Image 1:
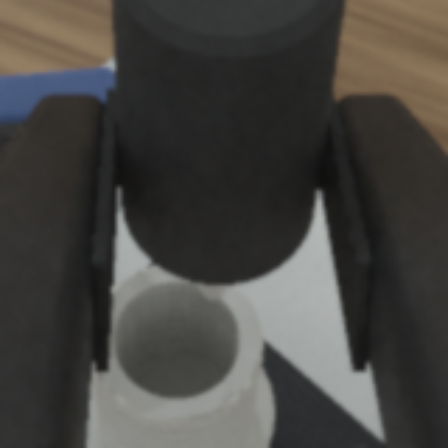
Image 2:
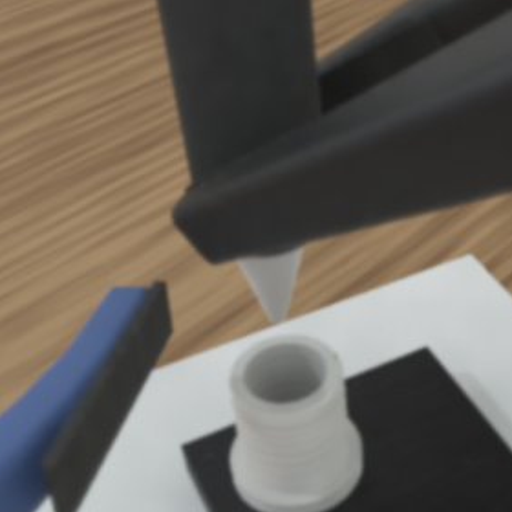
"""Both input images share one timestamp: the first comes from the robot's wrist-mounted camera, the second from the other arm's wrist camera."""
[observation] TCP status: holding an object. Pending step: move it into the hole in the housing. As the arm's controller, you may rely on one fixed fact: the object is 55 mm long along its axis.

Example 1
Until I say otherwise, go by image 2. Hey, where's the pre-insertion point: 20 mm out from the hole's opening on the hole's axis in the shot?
(271, 267)
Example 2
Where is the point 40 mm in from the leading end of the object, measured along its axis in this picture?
(244, 66)
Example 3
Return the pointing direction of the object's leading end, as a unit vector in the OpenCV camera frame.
[-0.01, 0.75, 0.66]
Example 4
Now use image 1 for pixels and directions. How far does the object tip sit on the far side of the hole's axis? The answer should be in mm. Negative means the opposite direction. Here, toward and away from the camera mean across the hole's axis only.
2.1
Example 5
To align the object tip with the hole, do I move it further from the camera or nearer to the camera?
nearer
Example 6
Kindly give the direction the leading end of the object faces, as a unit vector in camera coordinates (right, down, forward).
[0.00, 0.57, 0.82]
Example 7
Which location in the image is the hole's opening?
(176, 339)
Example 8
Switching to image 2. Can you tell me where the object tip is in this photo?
(277, 317)
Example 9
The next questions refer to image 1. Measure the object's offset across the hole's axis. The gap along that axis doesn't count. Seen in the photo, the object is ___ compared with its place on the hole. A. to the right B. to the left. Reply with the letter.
A
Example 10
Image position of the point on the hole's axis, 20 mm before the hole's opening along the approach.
(177, 245)
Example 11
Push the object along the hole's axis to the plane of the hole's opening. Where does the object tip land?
(212, 320)
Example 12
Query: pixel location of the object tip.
(213, 288)
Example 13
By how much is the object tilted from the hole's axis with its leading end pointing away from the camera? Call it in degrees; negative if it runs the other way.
0
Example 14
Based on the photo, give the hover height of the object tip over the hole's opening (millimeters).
7.3 mm
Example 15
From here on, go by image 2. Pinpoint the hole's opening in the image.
(285, 372)
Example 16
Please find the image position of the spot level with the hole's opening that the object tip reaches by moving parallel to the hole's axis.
(282, 353)
